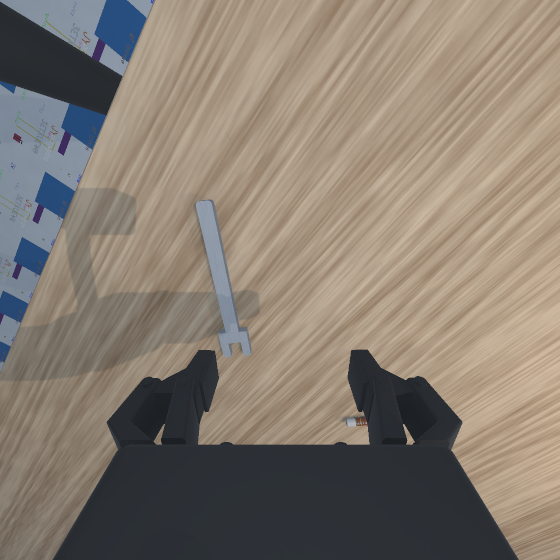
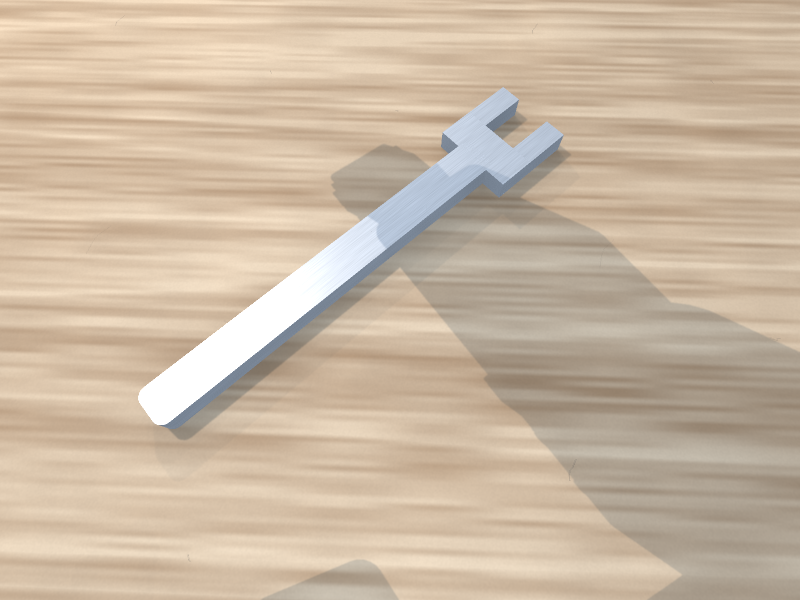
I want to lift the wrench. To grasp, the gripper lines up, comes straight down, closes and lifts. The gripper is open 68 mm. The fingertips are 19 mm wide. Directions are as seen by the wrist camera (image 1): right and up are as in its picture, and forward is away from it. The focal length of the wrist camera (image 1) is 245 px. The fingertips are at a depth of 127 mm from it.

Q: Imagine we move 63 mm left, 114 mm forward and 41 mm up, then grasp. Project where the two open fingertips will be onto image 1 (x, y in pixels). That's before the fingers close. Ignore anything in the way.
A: (183, 283) and (252, 282)

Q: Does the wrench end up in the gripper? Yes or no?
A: No
